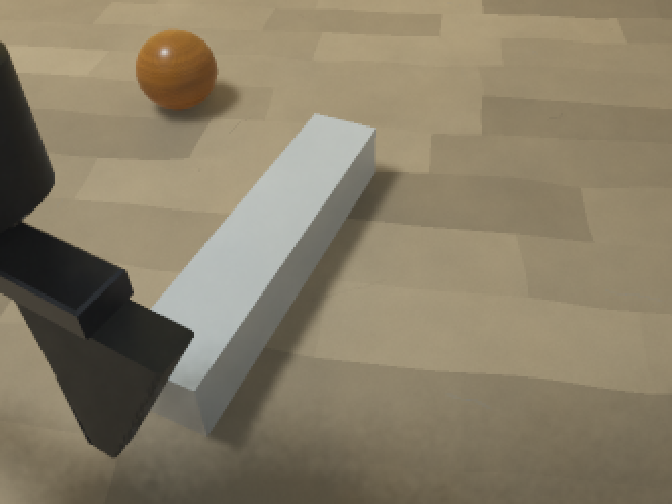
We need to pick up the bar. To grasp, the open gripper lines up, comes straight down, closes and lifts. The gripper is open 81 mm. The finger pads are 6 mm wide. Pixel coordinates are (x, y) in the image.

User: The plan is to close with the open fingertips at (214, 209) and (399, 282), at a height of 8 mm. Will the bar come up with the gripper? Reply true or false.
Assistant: true
